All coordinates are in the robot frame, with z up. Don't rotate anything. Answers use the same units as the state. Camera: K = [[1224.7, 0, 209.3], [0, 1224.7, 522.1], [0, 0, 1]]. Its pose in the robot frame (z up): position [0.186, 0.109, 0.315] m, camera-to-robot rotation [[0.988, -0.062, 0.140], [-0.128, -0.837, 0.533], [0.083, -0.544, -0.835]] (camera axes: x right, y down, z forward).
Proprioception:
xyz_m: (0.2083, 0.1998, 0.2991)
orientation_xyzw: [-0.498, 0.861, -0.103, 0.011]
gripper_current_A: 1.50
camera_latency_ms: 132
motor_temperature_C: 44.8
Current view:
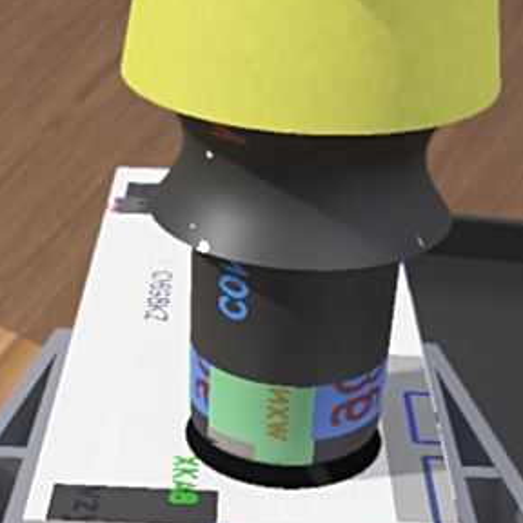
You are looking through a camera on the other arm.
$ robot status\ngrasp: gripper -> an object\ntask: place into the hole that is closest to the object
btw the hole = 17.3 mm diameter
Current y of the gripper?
0.1998 m

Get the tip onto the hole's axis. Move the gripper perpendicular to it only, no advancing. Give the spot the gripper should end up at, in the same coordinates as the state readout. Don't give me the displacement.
(0.2084, 0.1997, 0.2991)
